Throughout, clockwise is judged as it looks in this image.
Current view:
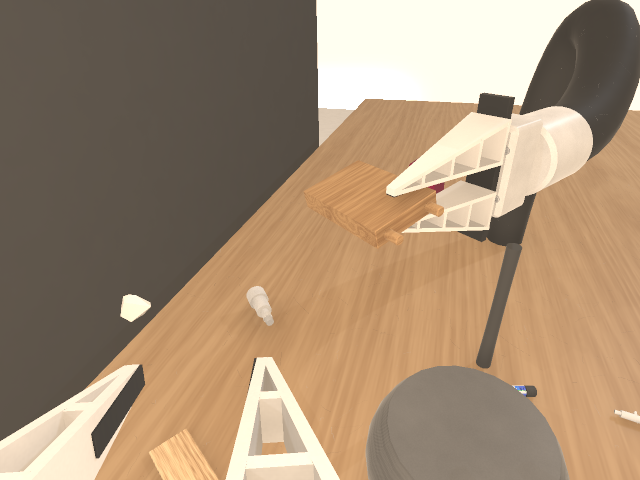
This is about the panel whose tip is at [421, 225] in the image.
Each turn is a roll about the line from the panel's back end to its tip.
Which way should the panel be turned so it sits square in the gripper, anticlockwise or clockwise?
clockwise
